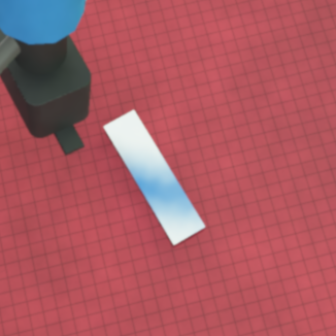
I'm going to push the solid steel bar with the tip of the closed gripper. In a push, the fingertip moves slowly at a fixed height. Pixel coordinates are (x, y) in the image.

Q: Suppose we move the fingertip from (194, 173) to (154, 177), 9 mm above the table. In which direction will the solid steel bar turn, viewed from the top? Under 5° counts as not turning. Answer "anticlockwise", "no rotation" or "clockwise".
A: no rotation
